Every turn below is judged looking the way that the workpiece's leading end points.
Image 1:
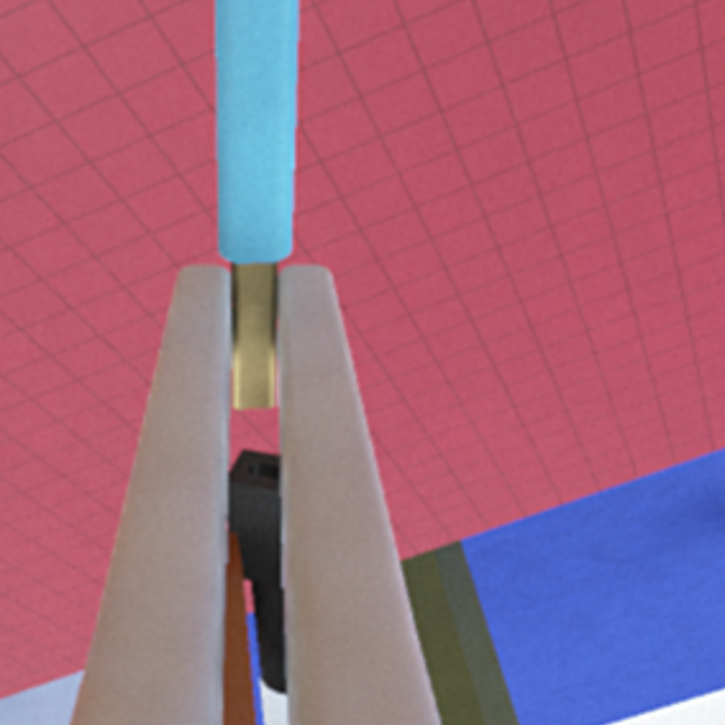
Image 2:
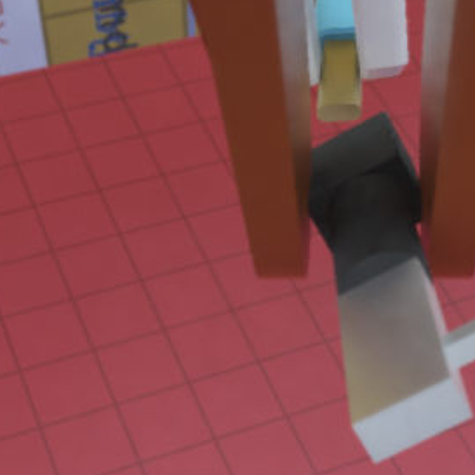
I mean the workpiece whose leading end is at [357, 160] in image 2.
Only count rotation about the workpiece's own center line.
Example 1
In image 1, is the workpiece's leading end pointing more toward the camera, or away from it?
toward
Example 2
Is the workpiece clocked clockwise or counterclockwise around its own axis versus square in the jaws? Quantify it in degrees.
counterclockwise, 27°
